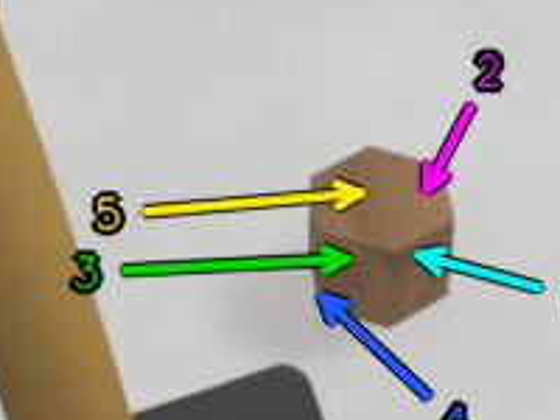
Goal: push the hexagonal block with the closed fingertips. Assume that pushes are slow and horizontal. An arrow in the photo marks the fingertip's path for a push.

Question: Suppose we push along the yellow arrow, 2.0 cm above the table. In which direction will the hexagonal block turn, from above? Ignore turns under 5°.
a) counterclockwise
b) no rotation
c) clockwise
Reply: c
